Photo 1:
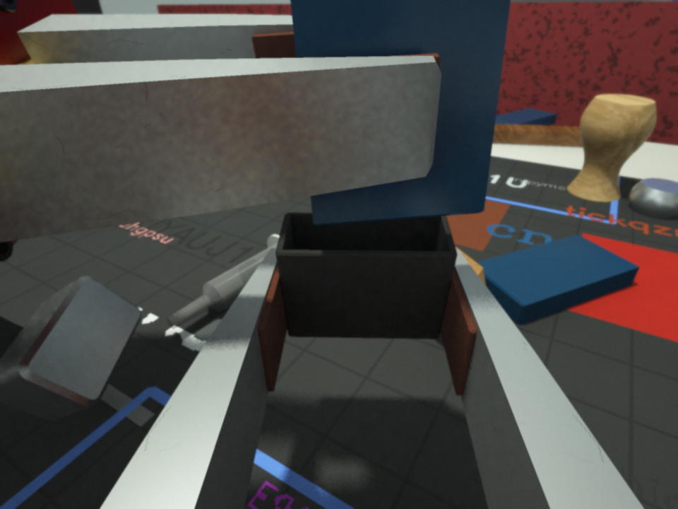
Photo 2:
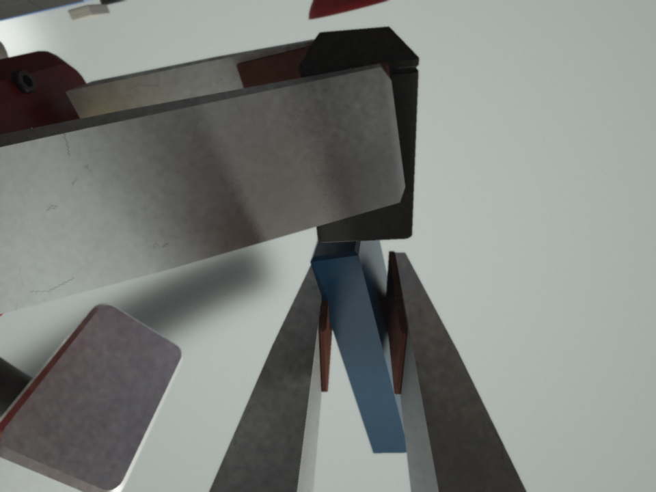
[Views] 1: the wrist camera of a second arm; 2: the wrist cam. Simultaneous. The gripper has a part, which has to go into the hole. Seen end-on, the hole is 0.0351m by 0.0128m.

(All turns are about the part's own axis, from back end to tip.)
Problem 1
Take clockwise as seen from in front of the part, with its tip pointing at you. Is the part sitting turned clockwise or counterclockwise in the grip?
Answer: Clockwise
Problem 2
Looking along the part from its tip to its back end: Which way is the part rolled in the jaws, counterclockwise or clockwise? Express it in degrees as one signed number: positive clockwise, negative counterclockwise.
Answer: 5.0
